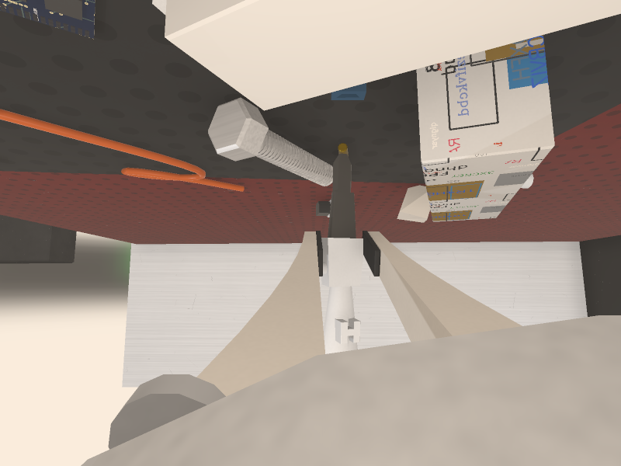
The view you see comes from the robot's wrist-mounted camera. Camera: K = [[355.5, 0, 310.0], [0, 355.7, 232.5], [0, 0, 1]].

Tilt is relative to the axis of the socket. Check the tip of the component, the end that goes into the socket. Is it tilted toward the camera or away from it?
Toward the camera

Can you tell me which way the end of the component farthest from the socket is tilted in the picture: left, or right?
Left

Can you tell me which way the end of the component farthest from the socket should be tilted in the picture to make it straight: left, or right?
Right

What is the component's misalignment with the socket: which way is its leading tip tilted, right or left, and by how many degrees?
Right, 2 degrees

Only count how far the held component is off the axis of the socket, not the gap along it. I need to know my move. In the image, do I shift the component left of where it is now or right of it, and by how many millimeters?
Right of it, 2 mm

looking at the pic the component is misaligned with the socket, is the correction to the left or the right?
to the right

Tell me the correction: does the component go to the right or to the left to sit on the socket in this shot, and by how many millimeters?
To the right, 2 millimeters
